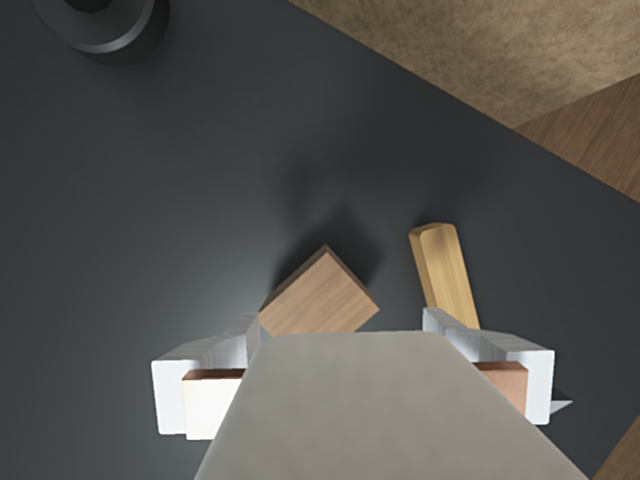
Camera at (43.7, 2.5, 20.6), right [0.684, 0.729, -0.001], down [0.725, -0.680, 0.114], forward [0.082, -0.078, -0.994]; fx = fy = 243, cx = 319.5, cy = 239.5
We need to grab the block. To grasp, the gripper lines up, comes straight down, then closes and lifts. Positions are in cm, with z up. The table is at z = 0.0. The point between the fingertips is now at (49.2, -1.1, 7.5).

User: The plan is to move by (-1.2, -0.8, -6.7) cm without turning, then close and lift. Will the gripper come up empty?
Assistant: No

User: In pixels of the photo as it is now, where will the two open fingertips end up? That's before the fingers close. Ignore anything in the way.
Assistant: (262, 288) and (371, 285)

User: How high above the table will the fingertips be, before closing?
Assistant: 0.8 cm

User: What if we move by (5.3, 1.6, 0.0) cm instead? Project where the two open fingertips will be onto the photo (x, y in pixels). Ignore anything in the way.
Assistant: (344, 377) and (504, 373)

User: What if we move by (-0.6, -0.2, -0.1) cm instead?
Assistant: (250, 324) and (412, 319)

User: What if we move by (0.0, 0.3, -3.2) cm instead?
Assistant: (274, 305) and (407, 302)

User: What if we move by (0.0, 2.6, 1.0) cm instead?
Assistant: (290, 307) and (469, 302)

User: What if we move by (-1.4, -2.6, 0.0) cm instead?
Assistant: (209, 343) and (371, 339)

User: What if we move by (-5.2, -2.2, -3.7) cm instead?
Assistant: (198, 275) and (328, 271)

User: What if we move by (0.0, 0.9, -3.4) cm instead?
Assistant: (281, 298) and (412, 295)
